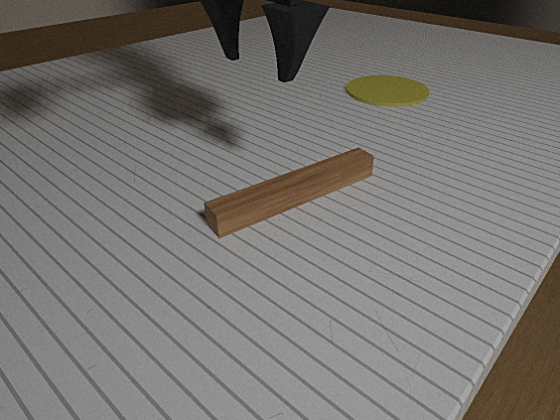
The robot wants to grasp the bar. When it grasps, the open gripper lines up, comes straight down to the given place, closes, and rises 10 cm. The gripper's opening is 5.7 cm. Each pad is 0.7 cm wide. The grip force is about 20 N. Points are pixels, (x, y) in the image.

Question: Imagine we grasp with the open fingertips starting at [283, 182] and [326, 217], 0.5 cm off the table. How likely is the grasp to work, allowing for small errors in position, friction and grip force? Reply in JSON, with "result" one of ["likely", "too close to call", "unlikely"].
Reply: {"result": "likely"}
